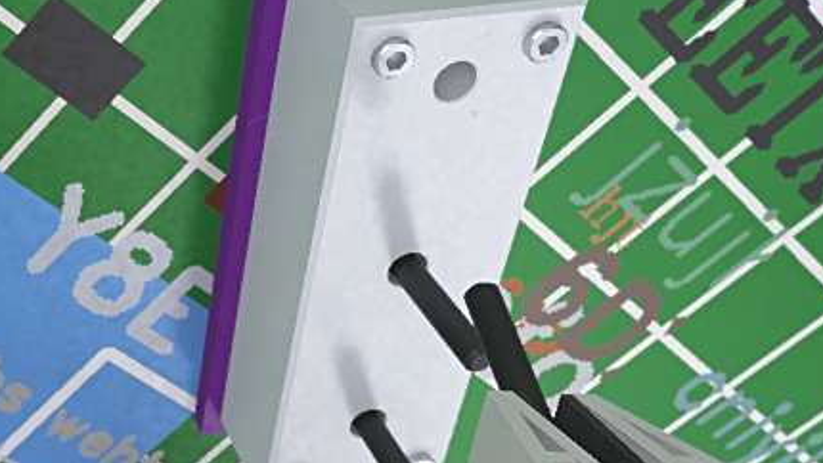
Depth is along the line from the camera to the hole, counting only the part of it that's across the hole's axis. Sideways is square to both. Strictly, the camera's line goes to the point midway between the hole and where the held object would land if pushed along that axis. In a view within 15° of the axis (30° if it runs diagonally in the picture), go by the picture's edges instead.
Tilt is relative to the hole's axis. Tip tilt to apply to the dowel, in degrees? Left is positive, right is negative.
+14°

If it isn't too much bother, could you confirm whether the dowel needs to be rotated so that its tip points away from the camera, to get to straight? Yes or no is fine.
Yes

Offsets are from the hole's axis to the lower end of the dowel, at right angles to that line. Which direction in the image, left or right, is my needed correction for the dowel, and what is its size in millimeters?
Right, 16 mm

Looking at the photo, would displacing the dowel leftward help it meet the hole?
No

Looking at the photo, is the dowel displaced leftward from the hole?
Yes

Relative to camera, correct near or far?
Near
